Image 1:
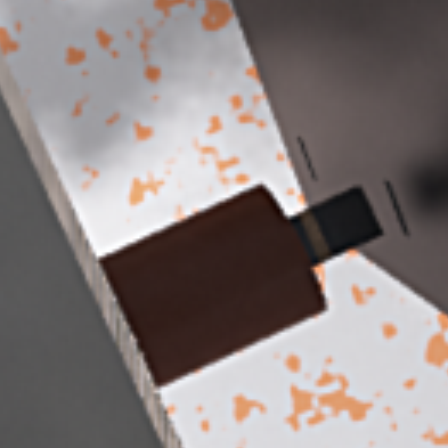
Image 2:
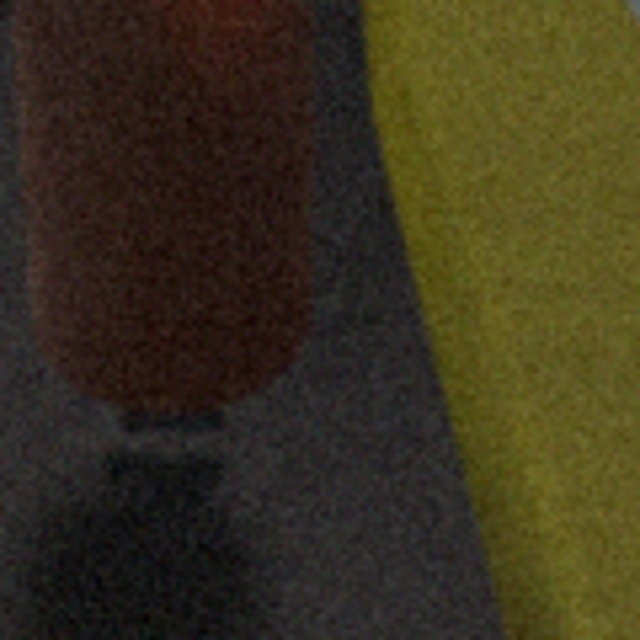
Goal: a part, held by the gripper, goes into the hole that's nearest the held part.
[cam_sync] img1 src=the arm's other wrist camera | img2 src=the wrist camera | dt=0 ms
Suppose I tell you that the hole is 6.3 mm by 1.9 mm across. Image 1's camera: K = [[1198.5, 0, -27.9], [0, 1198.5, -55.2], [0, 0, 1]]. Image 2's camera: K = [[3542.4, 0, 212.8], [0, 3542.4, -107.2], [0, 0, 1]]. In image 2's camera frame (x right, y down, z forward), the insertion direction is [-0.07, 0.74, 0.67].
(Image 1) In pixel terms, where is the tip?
[371, 209]
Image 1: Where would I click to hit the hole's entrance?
[396, 207]
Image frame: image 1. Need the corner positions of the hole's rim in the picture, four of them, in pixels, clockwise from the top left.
[383, 178], [389, 181], [410, 237], [403, 233]
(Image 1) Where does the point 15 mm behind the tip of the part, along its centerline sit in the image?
[244, 268]
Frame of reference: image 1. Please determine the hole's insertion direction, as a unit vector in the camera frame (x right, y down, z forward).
[0.94, -0.34, 0.02]
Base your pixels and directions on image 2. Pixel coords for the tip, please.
[174, 422]
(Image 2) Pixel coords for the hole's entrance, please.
[165, 466]
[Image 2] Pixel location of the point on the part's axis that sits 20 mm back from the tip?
[168, 167]
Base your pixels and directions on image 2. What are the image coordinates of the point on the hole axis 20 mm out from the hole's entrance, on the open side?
[189, 217]
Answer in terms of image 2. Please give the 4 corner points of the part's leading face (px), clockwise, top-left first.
[122, 414], [226, 411], [227, 430], [122, 433]
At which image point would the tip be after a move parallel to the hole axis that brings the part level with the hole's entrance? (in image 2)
[172, 449]
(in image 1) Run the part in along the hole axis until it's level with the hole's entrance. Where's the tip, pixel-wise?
[391, 202]
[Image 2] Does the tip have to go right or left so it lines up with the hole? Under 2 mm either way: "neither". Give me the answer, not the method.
neither
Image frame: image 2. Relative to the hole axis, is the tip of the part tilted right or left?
right
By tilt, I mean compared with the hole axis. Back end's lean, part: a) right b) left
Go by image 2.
b
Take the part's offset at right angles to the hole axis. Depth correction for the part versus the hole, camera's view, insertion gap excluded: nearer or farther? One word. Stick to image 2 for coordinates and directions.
nearer
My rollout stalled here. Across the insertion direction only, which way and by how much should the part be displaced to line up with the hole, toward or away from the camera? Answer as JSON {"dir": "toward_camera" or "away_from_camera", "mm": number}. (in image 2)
{"dir": "toward_camera", "mm": 1}
